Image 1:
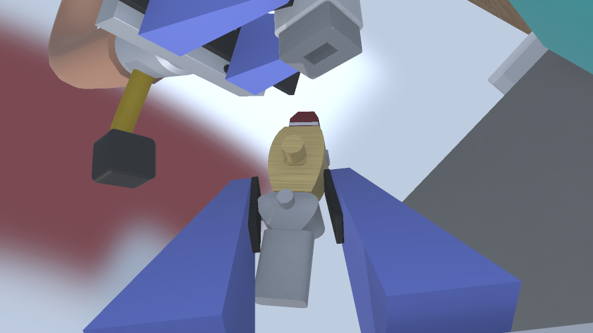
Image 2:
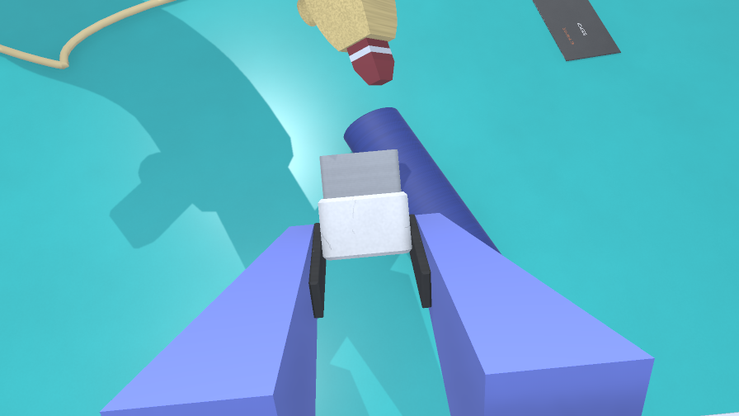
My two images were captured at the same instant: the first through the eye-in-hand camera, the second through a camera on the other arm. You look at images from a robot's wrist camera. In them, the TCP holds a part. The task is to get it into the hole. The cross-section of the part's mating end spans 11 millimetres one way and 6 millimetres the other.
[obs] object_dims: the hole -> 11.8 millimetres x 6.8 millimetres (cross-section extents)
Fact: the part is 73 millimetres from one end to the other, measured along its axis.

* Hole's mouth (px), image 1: (320, 54)
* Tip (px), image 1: (306, 114)
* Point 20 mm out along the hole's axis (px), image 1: (324, 100)
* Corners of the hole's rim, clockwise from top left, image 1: (302, 57), (327, 43), (338, 51), (314, 65)
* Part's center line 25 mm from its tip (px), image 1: (299, 166)
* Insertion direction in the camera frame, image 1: [-0.04, -0.92, 0.40]
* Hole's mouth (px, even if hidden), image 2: (358, 155)
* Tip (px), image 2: (380, 82)
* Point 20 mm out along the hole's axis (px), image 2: (352, 84)
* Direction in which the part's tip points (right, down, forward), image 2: [0.33, 0.94, 0.03]
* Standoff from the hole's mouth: 17 mm
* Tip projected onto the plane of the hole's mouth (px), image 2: (386, 149)
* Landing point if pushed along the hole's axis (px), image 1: (304, 78)

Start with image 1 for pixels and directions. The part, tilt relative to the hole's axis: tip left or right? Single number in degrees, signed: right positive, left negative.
+8

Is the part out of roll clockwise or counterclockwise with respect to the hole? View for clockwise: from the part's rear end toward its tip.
Clockwise

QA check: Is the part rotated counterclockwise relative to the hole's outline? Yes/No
No

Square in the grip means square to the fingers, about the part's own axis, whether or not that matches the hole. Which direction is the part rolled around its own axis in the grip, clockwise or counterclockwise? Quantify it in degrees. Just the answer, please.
Counterclockwise, 7°

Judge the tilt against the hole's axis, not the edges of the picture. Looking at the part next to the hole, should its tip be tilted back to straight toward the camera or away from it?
Its tip should be tilted back toward the camera.

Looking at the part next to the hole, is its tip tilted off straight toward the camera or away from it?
Its tip is tilted off away from the camera.

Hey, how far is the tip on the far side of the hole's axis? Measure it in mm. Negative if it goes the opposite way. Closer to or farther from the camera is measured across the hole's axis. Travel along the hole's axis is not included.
+15

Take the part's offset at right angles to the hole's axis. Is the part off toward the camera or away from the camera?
away from the camera

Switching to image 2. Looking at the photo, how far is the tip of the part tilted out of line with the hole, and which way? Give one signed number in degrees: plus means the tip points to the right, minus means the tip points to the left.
14°
